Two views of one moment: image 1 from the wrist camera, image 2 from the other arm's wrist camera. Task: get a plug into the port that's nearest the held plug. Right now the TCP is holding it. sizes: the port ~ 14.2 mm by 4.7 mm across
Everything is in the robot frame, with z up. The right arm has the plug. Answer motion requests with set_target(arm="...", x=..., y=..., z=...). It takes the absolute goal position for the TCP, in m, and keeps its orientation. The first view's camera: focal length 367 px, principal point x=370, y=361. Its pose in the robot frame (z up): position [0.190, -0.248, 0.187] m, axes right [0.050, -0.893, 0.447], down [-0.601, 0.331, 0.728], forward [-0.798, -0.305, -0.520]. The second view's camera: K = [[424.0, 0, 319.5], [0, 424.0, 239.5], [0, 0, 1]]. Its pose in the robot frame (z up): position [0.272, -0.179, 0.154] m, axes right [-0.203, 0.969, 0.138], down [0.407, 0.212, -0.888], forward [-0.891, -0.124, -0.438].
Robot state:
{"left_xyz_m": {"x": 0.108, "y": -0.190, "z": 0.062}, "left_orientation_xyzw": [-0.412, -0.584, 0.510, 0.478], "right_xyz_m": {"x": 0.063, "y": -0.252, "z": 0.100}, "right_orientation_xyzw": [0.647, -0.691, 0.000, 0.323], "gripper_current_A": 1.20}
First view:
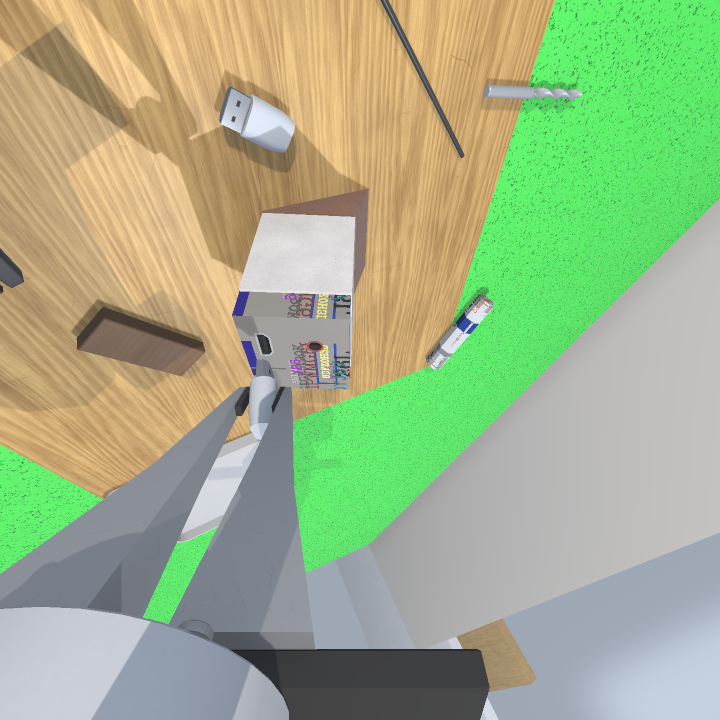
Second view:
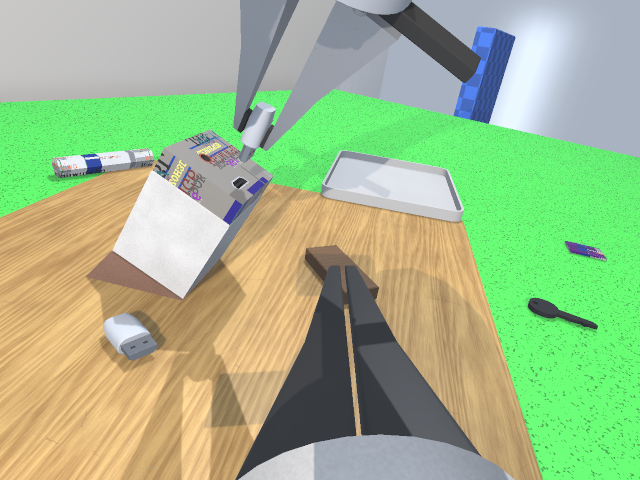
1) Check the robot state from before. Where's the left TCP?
{"x": 0.108, "y": -0.190, "z": 0.062}
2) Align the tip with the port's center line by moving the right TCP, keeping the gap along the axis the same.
set_target(arm="right", x=0.060, y=-0.249, z=0.098)
